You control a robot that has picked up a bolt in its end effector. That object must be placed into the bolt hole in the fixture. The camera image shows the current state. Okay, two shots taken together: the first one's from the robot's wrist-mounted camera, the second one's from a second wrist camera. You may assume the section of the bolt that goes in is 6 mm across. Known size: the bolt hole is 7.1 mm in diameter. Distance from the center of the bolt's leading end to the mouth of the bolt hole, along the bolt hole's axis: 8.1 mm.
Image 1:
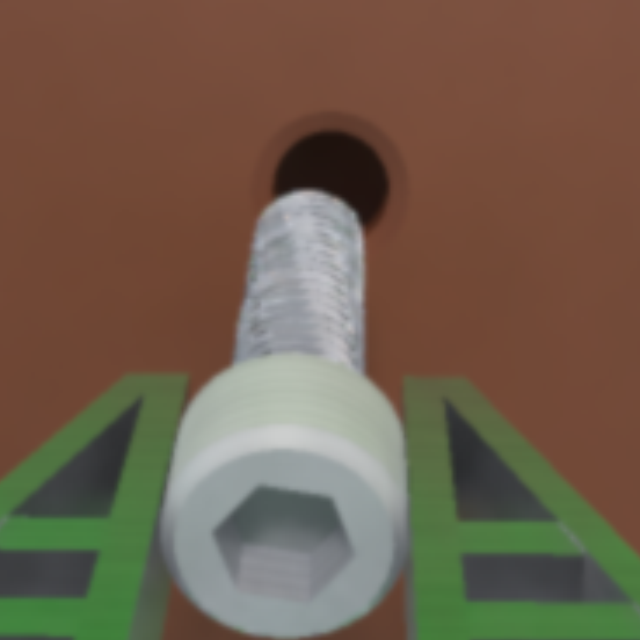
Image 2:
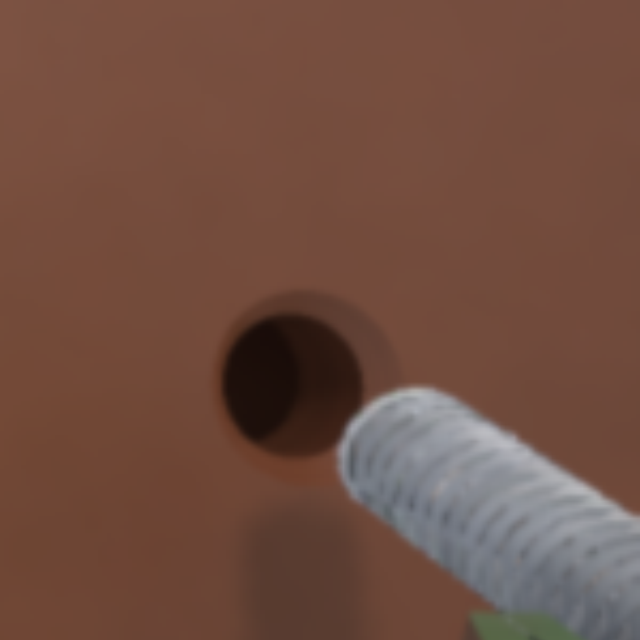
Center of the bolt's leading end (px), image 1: (308, 239)
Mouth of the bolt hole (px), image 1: (330, 191)
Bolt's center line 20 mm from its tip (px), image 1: (289, 475)
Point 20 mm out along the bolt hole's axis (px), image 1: (327, 233)
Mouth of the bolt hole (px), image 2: (307, 388)
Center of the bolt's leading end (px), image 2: (402, 447)
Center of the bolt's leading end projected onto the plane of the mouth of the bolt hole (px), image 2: (287, 425)
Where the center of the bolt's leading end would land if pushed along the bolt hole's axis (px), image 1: (311, 221)

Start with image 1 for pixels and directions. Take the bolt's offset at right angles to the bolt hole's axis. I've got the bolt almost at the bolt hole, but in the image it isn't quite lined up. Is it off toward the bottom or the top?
bottom

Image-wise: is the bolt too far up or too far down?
Too far down

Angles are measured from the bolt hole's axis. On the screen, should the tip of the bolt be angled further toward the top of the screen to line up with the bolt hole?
No

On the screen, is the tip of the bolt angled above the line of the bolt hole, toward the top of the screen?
Yes
